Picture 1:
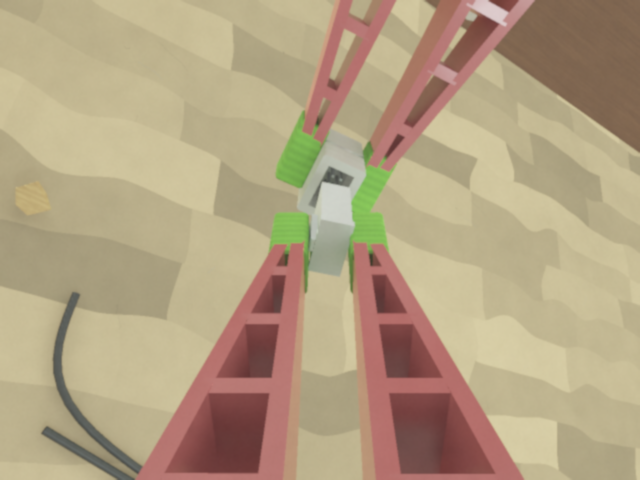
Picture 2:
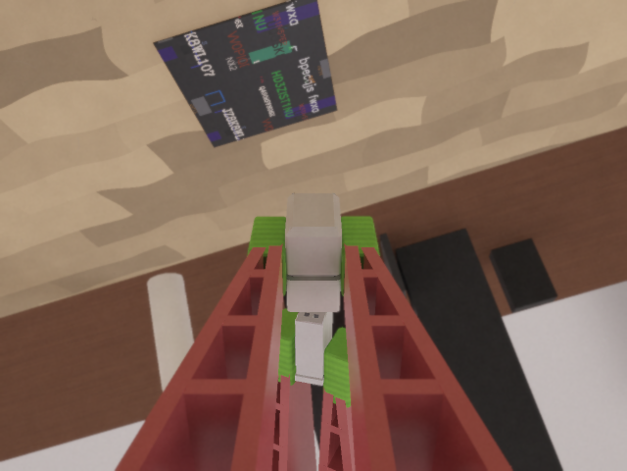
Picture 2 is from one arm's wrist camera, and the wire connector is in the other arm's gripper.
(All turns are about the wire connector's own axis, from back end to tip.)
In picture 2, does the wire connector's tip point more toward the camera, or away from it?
toward

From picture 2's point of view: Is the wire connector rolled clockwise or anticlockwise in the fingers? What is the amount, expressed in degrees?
anticlockwise, 13 degrees

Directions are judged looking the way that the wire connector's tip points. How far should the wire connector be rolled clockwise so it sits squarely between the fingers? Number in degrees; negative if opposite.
-13

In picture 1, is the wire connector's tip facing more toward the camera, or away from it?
away

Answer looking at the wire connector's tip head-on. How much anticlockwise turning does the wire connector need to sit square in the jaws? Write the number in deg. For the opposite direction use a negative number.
-13

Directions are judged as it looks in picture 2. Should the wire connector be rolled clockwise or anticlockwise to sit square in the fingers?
clockwise
